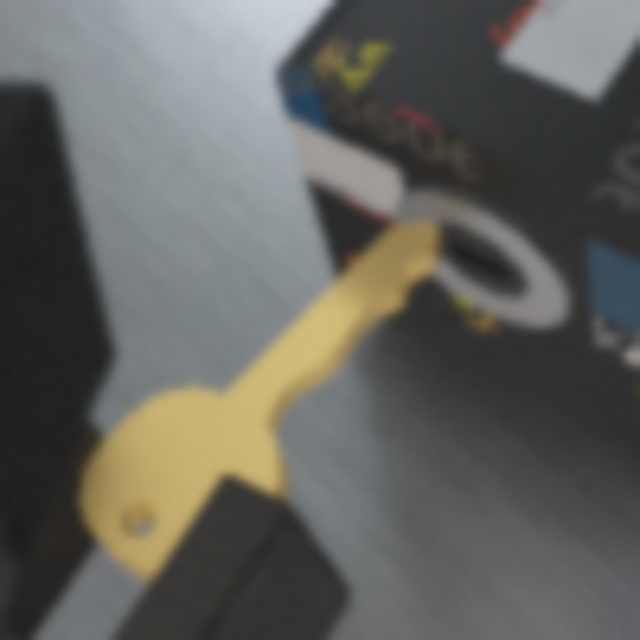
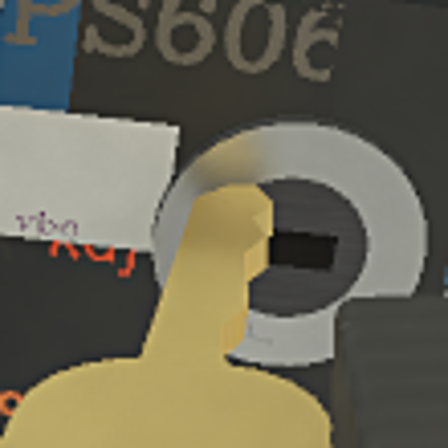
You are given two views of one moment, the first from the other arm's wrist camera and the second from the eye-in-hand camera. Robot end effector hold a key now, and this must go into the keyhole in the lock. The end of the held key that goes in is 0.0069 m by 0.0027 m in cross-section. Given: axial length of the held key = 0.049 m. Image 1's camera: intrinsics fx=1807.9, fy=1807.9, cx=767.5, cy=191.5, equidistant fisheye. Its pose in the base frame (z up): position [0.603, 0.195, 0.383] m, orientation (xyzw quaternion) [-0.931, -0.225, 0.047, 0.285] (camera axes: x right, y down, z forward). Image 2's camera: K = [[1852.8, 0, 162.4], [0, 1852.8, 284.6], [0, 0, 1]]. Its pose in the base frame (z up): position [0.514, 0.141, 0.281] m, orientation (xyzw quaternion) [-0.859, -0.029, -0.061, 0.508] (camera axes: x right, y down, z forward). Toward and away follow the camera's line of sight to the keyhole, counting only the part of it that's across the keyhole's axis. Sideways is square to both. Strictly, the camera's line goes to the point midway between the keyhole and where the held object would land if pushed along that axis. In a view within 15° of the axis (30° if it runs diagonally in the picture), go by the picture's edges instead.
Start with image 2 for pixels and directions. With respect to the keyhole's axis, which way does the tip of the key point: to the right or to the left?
Right
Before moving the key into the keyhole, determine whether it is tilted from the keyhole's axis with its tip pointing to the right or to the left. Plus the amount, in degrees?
Right, 10°
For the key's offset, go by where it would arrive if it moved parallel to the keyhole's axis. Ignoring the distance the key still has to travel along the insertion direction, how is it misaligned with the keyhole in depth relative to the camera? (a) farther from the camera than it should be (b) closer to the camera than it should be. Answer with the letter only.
b
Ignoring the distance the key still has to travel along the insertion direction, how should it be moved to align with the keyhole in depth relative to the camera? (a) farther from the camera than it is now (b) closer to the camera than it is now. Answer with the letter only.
a
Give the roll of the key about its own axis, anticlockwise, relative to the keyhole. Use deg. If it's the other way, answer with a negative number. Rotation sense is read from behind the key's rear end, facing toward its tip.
7
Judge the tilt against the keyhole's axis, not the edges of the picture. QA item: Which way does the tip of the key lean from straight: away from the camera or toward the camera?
The tip leans 3° away from the camera.
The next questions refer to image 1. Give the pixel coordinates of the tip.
(434, 231)
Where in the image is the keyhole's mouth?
(479, 261)
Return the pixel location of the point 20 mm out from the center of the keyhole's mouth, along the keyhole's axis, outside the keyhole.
(383, 403)
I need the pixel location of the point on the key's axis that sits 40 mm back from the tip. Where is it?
(179, 492)
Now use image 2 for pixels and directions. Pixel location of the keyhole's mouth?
(289, 248)
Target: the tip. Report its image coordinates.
(243, 200)
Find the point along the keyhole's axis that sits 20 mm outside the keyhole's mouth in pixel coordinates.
(309, 376)
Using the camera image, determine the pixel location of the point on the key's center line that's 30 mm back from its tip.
(188, 391)
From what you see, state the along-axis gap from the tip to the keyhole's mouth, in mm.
1 mm
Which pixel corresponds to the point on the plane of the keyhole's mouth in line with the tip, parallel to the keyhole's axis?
(242, 194)
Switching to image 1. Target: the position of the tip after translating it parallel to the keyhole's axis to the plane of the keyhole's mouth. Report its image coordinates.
(440, 222)
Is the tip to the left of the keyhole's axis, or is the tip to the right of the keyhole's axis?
Left
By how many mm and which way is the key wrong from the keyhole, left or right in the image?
6 mm left
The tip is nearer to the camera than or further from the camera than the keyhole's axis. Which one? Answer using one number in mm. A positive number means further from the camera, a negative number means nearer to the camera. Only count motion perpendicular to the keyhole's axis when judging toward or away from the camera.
-2
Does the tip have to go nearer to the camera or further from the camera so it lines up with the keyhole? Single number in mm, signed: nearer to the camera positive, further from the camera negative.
-2
